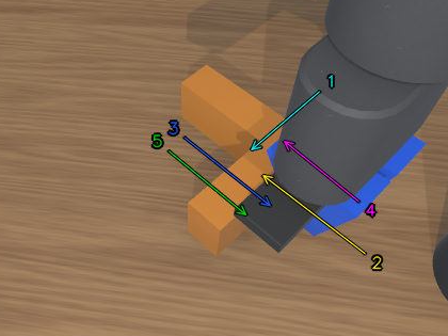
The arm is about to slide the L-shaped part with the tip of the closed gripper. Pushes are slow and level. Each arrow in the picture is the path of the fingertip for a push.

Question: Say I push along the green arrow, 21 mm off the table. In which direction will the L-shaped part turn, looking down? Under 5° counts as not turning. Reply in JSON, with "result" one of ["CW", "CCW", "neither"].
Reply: {"result": "CCW"}
